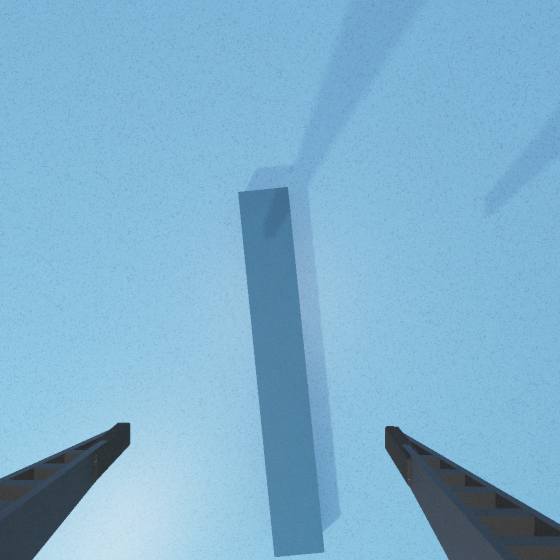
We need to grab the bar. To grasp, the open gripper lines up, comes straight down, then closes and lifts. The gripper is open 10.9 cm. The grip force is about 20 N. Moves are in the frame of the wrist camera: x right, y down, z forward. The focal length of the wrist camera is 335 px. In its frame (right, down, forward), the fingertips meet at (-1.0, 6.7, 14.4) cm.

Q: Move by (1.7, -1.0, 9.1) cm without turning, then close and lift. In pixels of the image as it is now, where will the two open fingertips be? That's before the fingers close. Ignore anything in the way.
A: (212, 360) and (368, 362)

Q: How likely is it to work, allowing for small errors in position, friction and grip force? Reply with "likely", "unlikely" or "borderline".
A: likely

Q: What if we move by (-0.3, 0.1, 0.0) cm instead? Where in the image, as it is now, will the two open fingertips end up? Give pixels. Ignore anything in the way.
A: (123, 435) and (376, 438)

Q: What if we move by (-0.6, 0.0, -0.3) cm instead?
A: (114, 437) and (373, 440)
